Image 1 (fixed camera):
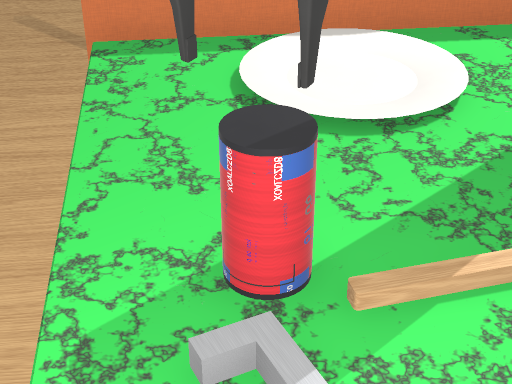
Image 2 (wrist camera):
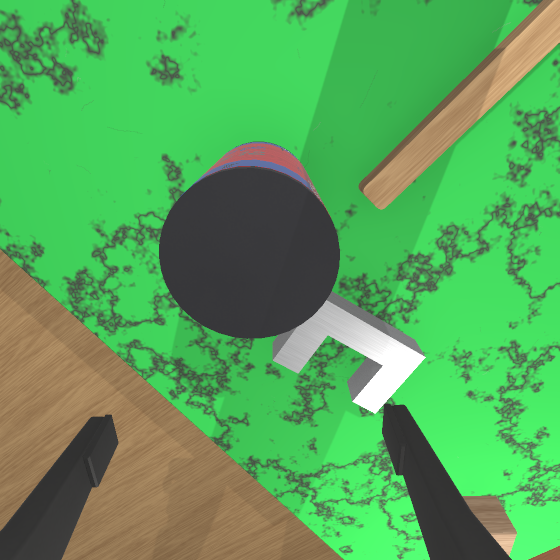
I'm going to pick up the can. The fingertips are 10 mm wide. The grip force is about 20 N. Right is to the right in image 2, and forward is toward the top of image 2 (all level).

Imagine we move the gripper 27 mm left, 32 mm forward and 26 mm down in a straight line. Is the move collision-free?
Yes.
